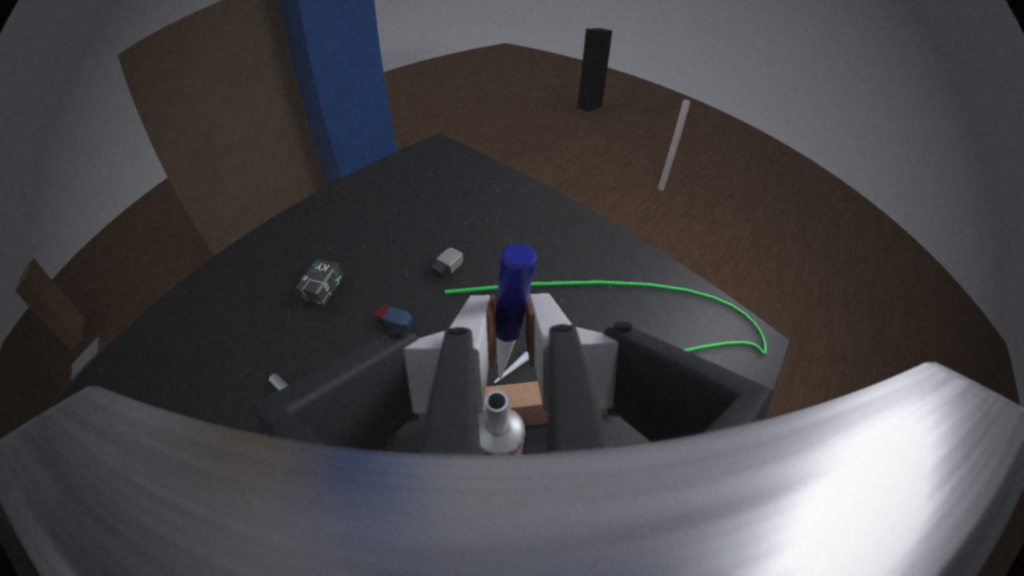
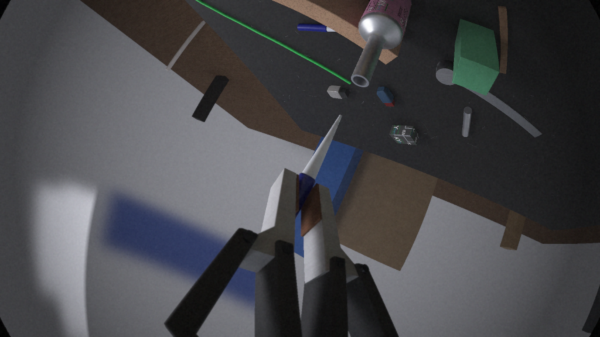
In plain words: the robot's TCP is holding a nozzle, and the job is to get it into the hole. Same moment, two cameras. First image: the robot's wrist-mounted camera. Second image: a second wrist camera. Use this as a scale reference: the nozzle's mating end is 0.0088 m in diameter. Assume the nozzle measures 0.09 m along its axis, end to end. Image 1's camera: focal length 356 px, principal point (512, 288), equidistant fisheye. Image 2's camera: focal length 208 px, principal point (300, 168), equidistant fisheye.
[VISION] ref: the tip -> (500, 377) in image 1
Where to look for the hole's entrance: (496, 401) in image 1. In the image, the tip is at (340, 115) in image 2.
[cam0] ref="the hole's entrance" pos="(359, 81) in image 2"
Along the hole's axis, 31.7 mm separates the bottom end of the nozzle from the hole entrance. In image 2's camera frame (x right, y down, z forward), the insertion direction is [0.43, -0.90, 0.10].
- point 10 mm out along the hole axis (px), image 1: (496, 394)
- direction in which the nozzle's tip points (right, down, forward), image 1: [-0.09, 0.62, 0.78]
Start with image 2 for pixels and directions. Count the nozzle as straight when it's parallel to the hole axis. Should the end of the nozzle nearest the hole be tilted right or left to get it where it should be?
left
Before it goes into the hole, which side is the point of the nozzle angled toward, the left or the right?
It's angled toward the right.
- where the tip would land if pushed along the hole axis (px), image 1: (500, 399)
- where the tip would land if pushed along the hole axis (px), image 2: (356, 79)
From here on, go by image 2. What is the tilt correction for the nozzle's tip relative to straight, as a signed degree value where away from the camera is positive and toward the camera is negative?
-3°
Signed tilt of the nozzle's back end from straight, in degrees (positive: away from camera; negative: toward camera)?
-3°
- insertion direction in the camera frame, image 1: [-0.02, 0.64, 0.77]
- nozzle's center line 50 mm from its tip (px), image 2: (304, 183)
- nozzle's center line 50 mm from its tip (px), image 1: (508, 325)
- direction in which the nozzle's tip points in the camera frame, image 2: [0.48, -0.87, 0.16]
